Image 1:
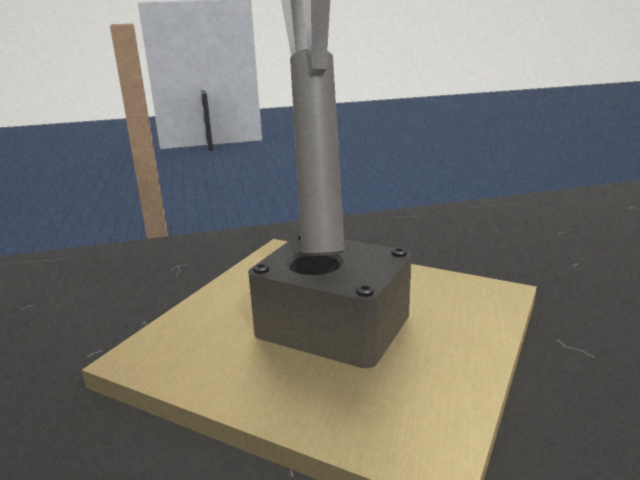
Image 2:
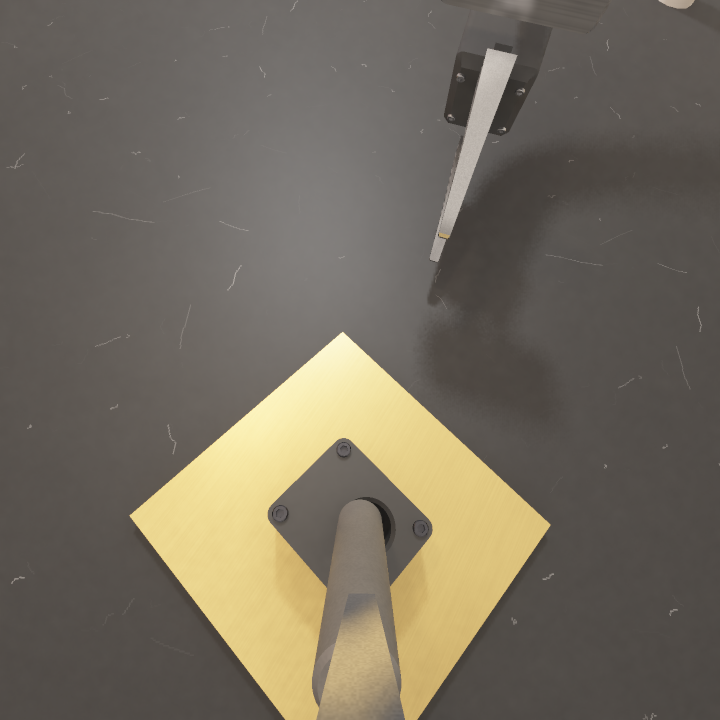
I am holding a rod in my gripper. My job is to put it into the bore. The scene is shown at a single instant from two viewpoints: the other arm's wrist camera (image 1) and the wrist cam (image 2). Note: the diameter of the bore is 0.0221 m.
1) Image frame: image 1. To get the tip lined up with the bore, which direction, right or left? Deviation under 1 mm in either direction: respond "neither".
left

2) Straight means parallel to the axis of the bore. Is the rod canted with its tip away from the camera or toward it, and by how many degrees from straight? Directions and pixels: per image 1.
Tip toward the camera, 22°

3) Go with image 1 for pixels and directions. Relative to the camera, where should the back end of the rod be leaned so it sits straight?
Toward the camera

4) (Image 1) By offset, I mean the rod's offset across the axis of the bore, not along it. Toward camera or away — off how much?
2 mm toward the camera.

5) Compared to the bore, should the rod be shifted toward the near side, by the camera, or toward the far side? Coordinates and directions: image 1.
Toward the far side, 2 mm.

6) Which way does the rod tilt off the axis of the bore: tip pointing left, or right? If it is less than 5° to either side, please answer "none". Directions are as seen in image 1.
none
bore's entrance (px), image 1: (314, 261)
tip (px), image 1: (323, 254)
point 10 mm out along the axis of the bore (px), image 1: (313, 240)
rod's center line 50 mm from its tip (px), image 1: (316, 137)
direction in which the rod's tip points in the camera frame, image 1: [0.06, 1.00, 0.03]
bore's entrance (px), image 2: (366, 528)
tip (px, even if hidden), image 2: (360, 520)
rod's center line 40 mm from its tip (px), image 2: (359, 569)
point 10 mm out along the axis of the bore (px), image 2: (369, 528)
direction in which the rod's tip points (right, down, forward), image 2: [0.01, 0.02, 1.00]
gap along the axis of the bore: 0.004 m
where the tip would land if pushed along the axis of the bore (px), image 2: (359, 520)
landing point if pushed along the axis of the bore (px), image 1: (323, 263)

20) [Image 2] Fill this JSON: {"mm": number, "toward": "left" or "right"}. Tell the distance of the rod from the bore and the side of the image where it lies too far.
{"mm": 3, "toward": "left"}
